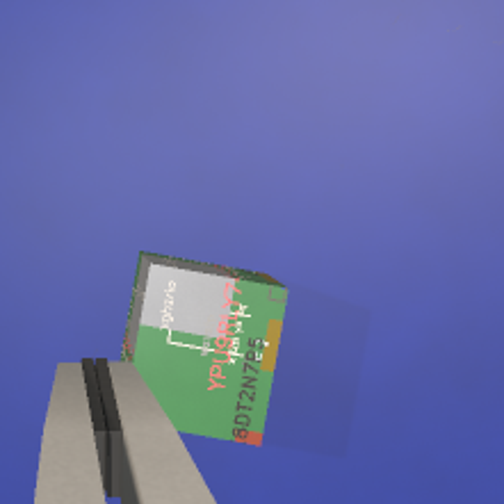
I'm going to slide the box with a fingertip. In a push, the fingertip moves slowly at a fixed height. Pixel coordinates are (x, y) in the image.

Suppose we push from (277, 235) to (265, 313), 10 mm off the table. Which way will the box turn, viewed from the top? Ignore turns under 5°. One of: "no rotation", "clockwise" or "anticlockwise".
clockwise
